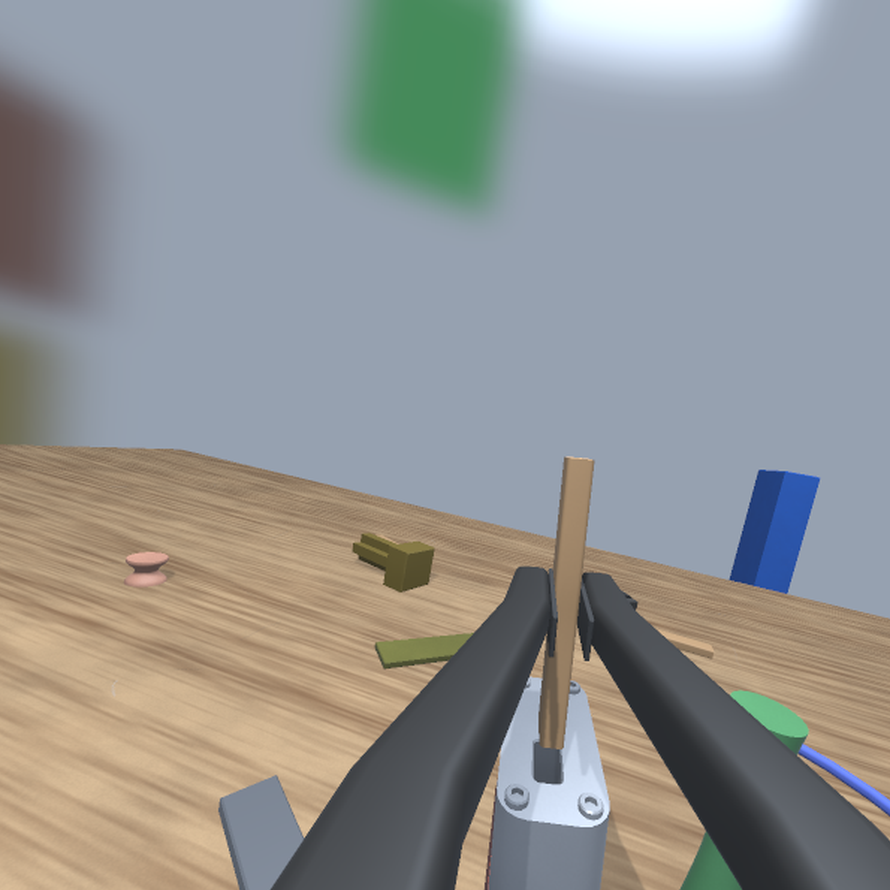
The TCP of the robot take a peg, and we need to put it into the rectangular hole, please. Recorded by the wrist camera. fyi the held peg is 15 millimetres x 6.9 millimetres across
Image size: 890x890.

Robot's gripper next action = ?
It's lined up and straight, so slide it straight in.
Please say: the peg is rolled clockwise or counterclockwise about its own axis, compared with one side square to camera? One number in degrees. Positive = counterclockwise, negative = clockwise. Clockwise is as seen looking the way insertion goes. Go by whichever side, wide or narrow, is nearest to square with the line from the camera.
6
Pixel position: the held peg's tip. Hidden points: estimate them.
[550, 729]
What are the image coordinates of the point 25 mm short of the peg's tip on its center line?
[558, 649]
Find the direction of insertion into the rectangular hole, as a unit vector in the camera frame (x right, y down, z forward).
[-0.08, 0.99, 0.12]
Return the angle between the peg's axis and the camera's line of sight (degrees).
54
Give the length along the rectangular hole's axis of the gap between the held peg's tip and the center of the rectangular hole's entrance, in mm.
10.0
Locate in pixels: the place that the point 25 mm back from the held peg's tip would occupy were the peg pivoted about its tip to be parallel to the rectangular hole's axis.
[558, 649]
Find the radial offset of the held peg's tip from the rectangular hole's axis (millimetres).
0.1
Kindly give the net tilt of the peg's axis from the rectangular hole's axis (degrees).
0
